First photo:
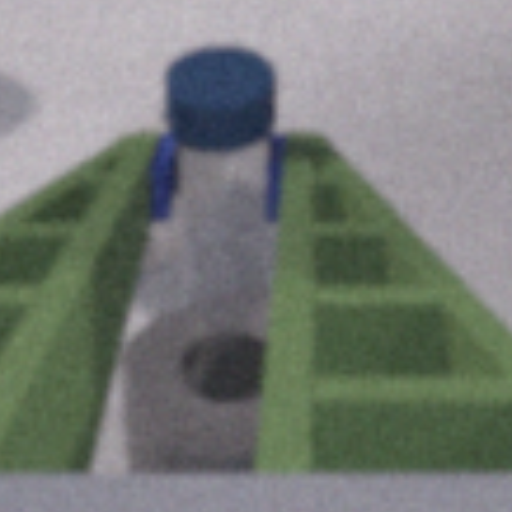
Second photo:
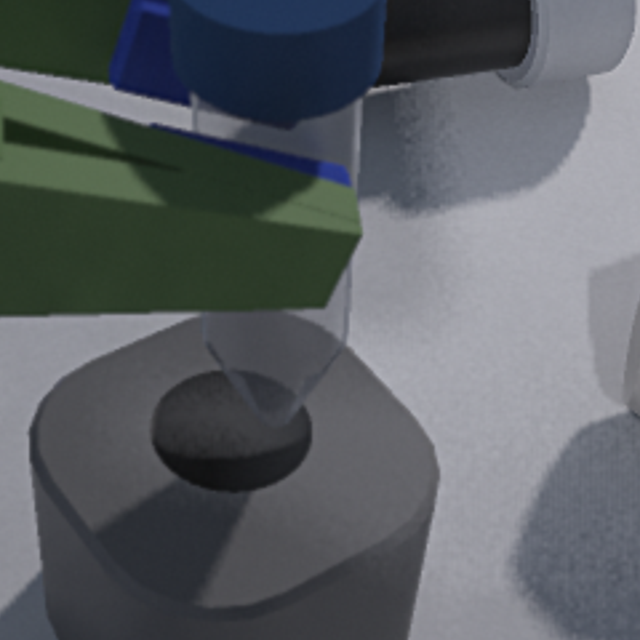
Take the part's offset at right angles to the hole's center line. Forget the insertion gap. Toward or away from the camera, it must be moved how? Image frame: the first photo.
Toward the camera
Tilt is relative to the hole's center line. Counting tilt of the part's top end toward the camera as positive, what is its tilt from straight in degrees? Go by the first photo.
2°
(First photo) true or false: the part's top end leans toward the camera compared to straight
true
